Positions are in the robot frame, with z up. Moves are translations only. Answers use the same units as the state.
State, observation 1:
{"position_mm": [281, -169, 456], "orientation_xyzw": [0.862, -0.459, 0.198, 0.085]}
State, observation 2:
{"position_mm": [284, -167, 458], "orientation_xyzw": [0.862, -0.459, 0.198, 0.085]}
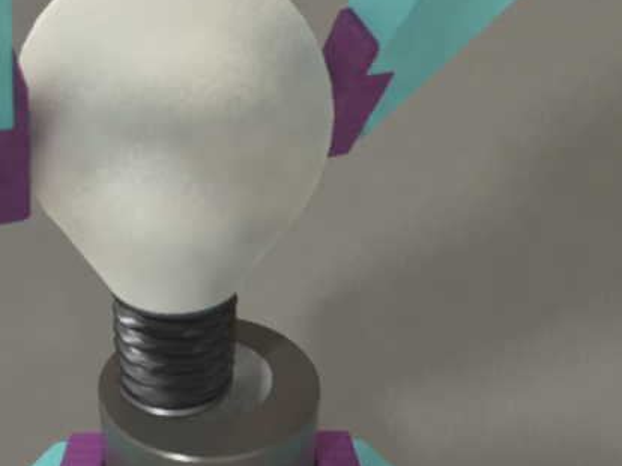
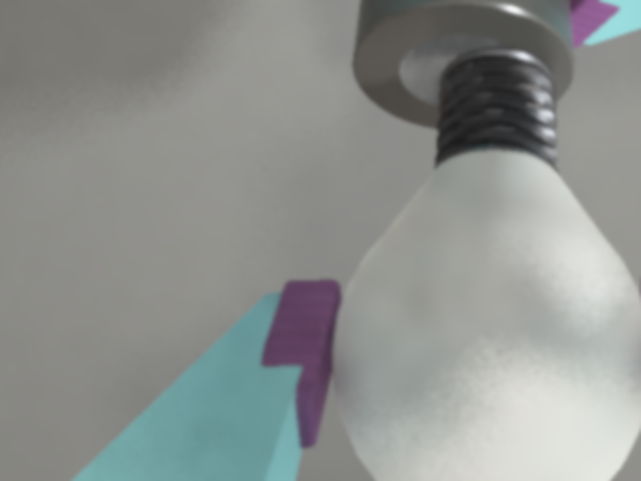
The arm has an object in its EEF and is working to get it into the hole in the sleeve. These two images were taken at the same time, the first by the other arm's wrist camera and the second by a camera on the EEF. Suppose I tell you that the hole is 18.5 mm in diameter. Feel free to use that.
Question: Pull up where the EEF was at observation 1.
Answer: [281, -169, 456]
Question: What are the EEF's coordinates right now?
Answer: [284, -167, 458]
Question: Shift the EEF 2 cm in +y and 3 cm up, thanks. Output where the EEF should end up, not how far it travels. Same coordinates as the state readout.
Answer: [284, -147, 488]
